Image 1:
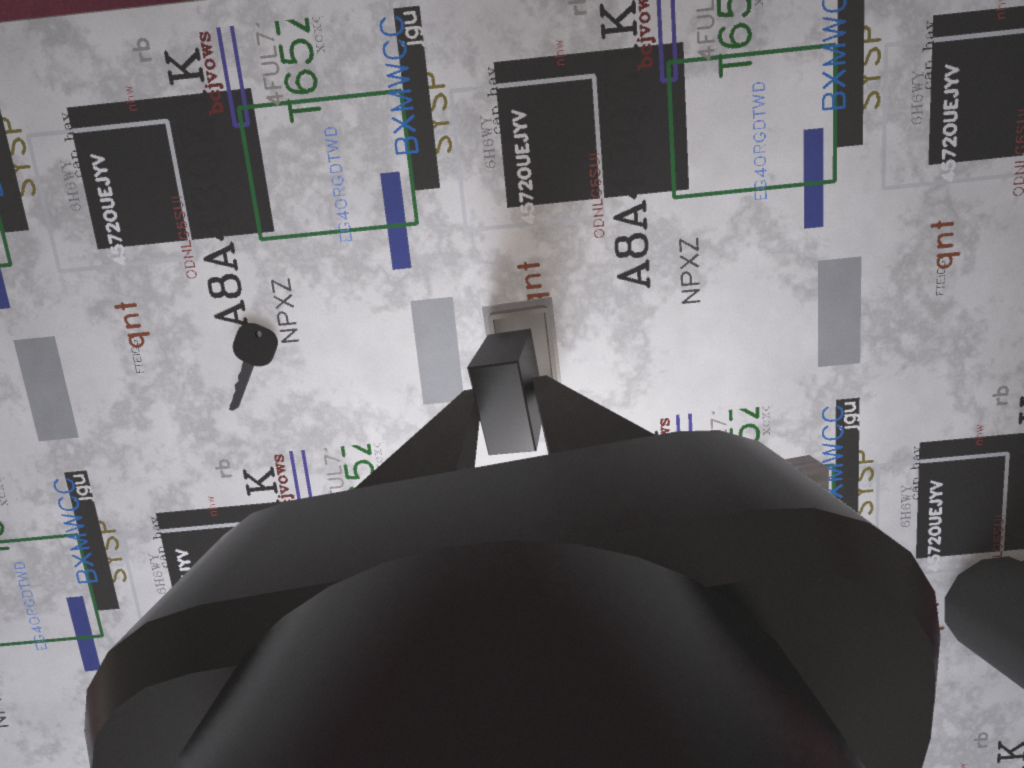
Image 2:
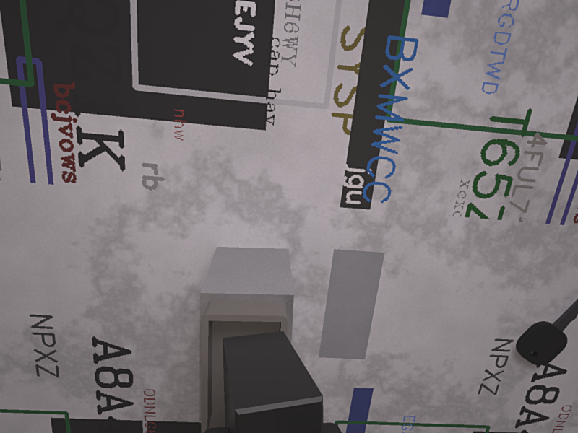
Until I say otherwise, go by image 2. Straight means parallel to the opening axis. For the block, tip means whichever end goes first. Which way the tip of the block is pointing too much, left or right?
It points too much to the left.

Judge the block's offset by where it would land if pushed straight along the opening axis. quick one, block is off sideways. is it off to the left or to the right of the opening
to the right

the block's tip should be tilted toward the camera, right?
yes

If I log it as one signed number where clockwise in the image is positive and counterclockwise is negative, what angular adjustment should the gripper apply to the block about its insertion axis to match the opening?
3°

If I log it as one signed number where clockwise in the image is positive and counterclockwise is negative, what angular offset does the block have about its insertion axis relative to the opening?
-3°

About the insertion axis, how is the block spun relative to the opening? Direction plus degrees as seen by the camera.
CCW 3°

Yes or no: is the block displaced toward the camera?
Yes

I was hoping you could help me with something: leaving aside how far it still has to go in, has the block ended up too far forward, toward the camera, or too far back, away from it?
forward
